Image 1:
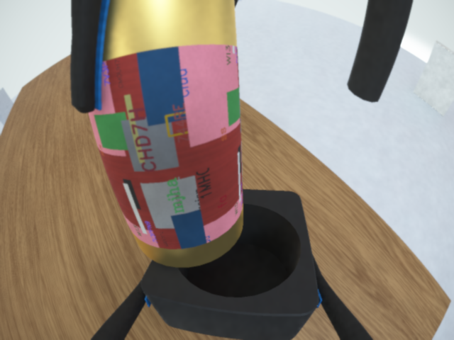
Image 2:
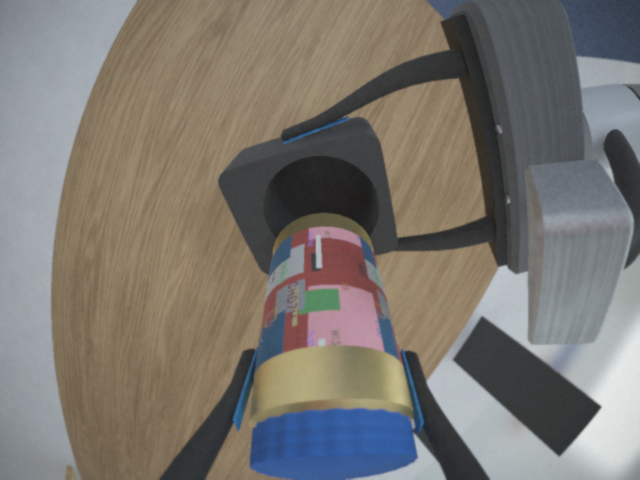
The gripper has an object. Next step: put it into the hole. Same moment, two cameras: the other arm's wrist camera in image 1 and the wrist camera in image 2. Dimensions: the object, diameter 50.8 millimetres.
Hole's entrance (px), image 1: [236, 241]
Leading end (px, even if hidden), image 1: [188, 224]
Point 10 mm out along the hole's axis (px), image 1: [236, 224]
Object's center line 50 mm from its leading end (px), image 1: [167, 120]
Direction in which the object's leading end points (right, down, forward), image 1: [0.06, 0.87, 0.49]
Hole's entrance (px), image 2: [321, 211]
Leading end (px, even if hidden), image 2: [322, 254]
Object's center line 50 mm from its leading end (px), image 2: [327, 333]
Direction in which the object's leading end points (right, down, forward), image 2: [-0.02, -0.56, 0.83]
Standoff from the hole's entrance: 1.6 mm
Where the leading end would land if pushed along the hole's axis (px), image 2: [322, 252]
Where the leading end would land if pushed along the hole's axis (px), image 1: [189, 227]
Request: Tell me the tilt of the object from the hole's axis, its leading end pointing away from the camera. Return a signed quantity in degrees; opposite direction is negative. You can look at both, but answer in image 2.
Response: 0
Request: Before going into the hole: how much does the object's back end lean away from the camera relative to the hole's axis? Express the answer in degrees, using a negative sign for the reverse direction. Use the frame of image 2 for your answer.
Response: 0
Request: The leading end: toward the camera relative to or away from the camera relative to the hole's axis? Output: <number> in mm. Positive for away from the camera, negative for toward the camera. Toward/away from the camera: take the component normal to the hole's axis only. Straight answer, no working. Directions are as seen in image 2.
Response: 24.0
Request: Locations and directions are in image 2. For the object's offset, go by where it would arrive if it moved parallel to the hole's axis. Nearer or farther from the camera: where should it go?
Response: nearer
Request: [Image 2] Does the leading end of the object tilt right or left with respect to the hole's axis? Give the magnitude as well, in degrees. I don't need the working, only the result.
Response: Left, 3°
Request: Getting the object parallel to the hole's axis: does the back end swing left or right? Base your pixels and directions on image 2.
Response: Left
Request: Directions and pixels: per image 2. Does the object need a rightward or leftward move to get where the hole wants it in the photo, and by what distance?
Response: Leftward, 2.0 mm
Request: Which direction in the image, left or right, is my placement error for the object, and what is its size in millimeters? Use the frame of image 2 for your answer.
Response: Right, 2.0 mm
